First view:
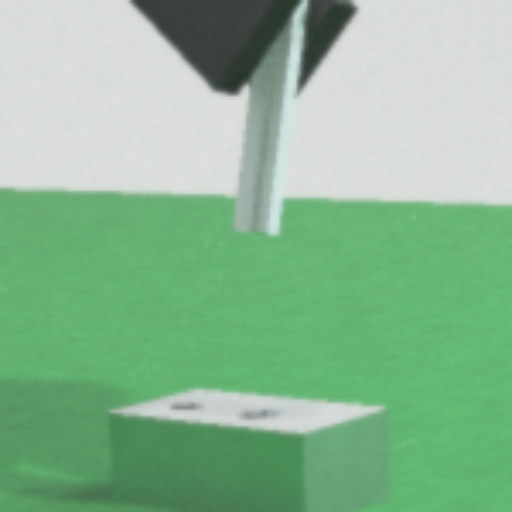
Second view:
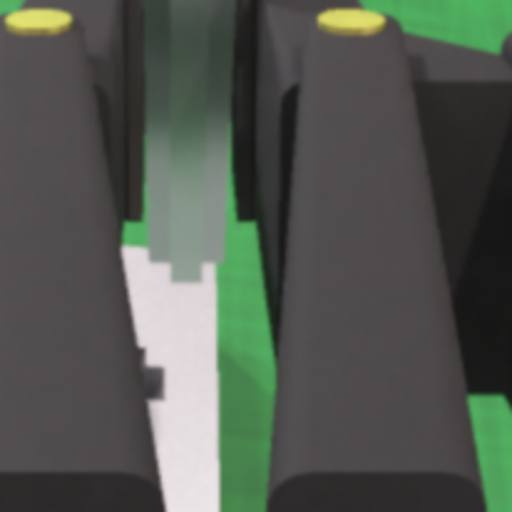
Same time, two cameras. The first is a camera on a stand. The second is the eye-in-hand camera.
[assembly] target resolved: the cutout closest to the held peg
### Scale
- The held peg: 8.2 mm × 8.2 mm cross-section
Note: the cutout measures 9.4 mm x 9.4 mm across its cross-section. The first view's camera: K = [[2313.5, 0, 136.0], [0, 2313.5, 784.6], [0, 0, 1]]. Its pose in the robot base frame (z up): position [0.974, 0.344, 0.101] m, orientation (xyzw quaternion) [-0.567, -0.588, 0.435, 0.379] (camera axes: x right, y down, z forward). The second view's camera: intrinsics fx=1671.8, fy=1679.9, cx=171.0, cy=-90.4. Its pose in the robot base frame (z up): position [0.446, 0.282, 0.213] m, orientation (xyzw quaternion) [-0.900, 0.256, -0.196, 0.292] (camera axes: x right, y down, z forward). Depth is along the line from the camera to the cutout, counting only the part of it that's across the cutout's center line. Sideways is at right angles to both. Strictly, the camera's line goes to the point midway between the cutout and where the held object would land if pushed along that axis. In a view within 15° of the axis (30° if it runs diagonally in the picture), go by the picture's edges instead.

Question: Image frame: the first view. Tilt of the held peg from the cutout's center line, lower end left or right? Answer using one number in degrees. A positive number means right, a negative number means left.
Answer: -9
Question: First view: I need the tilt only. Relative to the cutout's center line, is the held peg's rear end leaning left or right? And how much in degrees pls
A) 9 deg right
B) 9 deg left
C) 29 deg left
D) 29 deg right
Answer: A
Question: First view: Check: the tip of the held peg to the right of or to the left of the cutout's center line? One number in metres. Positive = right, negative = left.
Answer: 0.0000
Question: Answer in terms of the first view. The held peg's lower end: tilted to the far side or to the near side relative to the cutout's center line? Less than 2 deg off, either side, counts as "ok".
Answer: Near side
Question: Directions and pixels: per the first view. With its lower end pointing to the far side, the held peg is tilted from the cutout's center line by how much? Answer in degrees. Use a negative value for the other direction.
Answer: -8
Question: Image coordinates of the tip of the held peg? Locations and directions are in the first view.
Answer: (255, 232)
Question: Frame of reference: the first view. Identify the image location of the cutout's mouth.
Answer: (260, 414)
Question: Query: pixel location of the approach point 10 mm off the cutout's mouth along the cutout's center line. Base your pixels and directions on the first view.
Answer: (259, 362)
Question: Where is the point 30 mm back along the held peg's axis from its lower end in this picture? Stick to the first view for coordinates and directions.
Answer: (275, 67)
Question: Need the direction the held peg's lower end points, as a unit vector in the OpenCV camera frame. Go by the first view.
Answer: [-0.11, 0.97, 0.21]
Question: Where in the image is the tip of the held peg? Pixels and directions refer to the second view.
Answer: (186, 249)
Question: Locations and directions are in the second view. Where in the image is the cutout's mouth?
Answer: (128, 380)
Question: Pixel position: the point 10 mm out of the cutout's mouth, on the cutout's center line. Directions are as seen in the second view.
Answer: (143, 346)
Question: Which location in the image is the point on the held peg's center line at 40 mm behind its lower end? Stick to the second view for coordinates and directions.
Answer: (189, 21)
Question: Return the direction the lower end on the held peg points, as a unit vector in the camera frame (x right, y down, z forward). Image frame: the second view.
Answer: [0.00, 0.67, 0.74]
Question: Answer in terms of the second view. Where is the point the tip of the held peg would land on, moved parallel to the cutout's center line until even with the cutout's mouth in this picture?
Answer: (128, 381)
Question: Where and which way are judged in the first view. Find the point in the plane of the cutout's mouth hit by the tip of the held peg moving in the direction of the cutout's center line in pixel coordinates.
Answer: (260, 414)
